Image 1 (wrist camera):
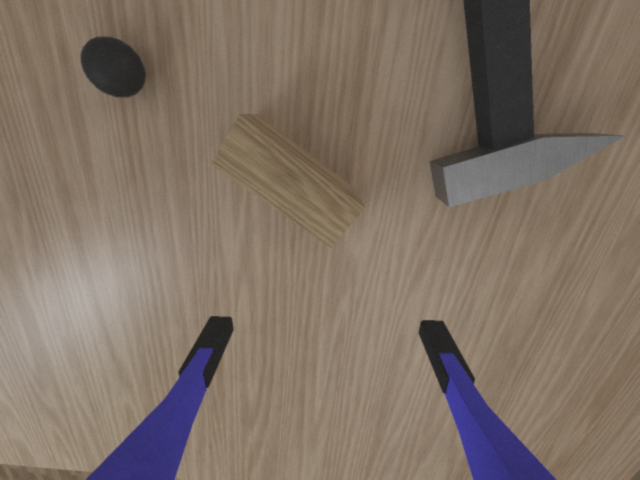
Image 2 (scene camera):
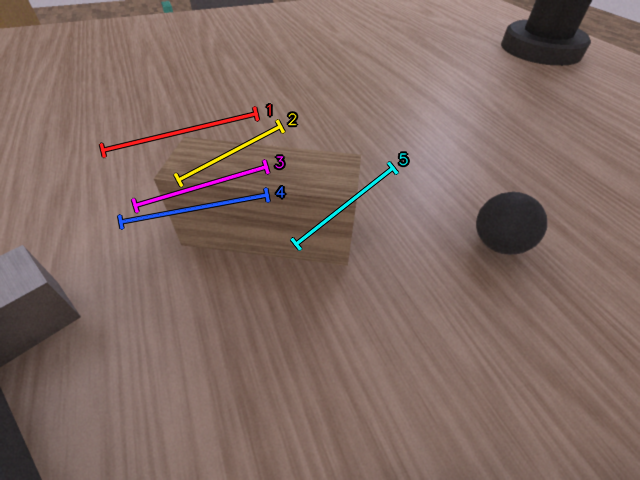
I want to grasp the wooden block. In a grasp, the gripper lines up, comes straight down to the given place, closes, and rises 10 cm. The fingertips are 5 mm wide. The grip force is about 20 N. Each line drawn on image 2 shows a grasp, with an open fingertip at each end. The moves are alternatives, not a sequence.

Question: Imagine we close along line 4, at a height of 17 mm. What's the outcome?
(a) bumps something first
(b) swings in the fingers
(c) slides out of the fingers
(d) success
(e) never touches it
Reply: a

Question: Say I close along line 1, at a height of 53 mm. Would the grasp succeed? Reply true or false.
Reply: false
